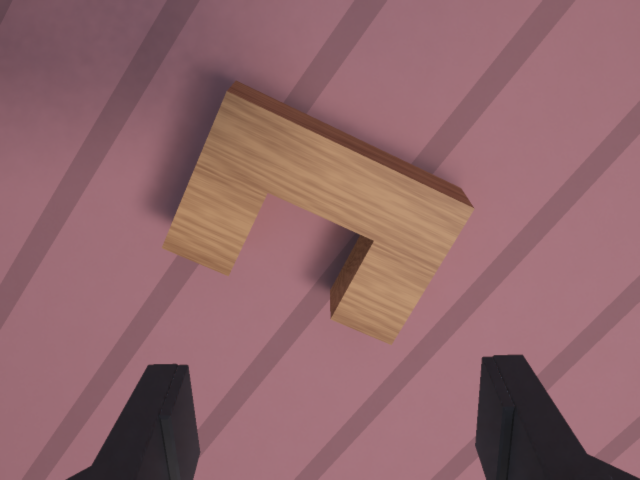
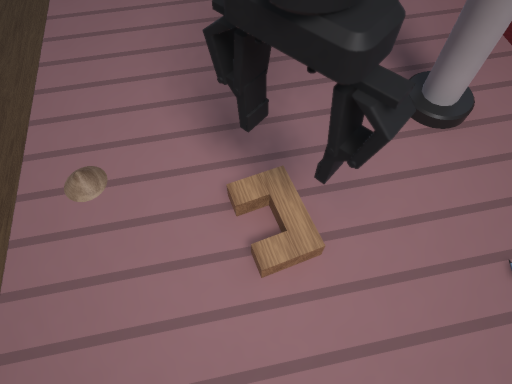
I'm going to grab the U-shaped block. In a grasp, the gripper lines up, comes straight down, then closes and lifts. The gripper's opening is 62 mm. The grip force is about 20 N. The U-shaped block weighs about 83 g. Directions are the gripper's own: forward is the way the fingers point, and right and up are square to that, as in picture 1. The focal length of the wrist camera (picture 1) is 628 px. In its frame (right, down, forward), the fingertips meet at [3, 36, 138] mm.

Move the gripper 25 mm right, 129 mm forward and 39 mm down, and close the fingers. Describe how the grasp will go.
It's held firmly, and lifts cleanly.
